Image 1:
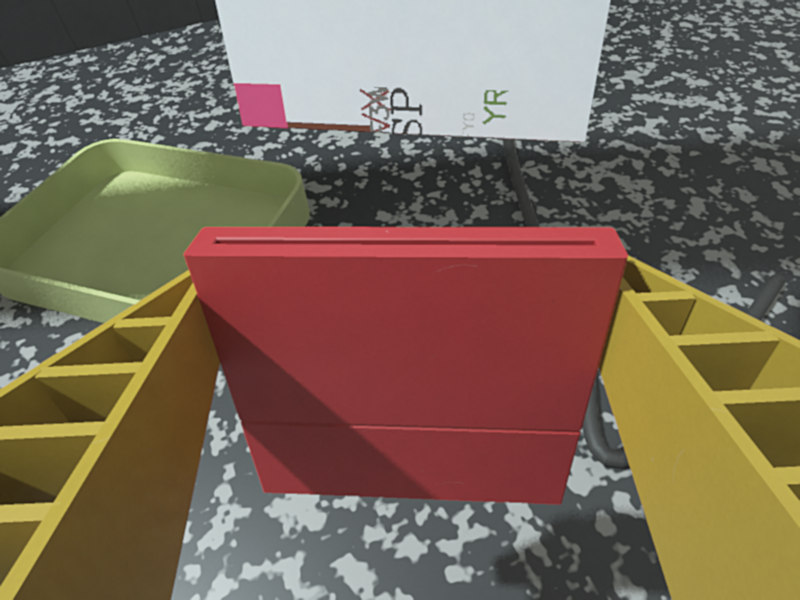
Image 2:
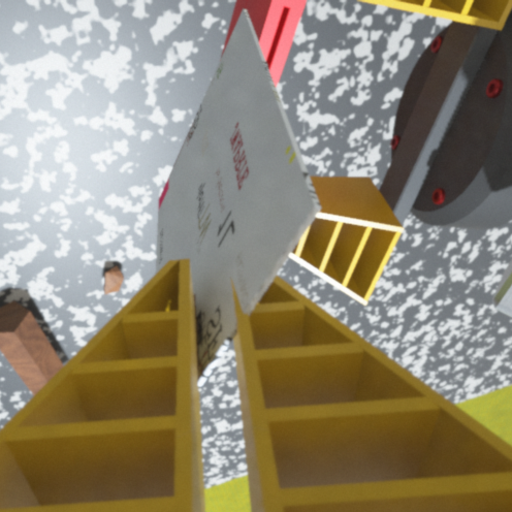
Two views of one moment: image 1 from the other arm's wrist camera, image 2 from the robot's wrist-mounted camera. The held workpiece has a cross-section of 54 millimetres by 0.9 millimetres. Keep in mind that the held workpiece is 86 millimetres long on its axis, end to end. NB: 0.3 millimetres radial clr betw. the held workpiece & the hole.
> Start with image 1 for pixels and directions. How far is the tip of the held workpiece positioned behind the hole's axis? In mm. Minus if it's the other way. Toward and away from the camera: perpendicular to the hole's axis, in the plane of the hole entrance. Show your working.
Image 1: tip at (403, 133), hole at (400, 241)
Image 2: tip at (197, 115), hole at (252, 113)
Let g be the gap along the axis, d the offset away from image 1's camera, and s the offset to the right in image 1
s ≈ 1.0 mm
In image 1 it looks 16.7 mm out along the axis: 0.86 g + 0.51 d = 16.7
In image 2 it looks -13.6 mm across the axis (right is positive): -0.88 d + 0.47 s = -13.6
Solving: g = 9.9 mm, d = 16.0 mm
Answer: 16.0
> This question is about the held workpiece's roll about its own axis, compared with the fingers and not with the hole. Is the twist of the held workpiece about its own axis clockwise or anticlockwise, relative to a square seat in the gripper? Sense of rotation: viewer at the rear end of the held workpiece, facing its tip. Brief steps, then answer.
Across its tip, its midline runs from (252, 126) to (574, 141)
Square in the fingers, that would run from (234, 155) to (553, 113)
So it's rolled about 28° clockwise
Answer: Clockwise
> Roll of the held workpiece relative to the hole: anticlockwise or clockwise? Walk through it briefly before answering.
Across its tip, its midline runs from (252, 126) to (574, 141)
Matched to the hole, that would run from (242, 135) to (571, 131)
So it's rolled about 9° clockwise
Answer: Clockwise
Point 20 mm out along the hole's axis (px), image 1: (394, 97)
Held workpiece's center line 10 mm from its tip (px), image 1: (400, 64)
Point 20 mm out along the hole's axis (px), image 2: (260, 145)
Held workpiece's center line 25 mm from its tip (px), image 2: (201, 159)
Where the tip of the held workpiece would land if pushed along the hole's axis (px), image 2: (196, 100)
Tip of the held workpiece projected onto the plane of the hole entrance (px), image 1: (404, 191)
